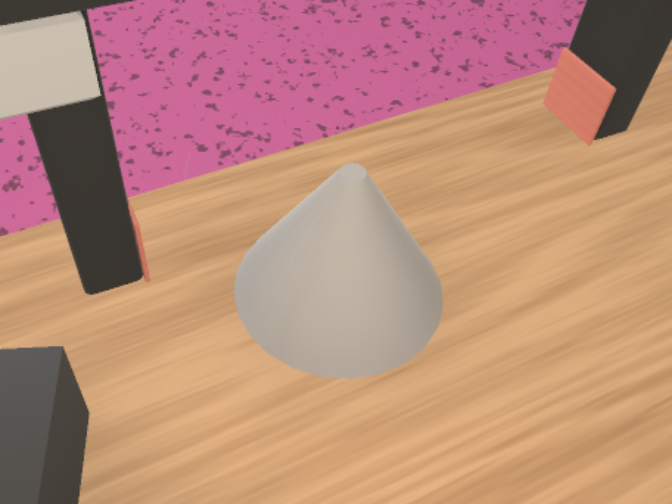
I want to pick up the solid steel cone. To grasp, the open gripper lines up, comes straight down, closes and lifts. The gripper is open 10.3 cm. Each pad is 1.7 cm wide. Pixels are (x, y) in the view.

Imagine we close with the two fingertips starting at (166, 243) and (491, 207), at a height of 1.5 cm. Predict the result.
It slips out of the fingers as they lift.
